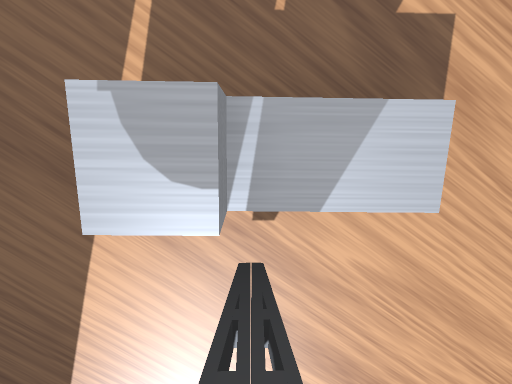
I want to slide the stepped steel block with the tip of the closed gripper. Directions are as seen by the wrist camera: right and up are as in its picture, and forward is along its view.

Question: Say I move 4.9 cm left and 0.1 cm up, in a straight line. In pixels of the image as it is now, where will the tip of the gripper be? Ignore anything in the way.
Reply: [108, 269]

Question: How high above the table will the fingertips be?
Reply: 1.2 cm

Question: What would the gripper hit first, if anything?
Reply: Nothing

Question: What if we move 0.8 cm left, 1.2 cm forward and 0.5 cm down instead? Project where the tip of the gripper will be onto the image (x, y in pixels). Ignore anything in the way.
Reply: [231, 277]
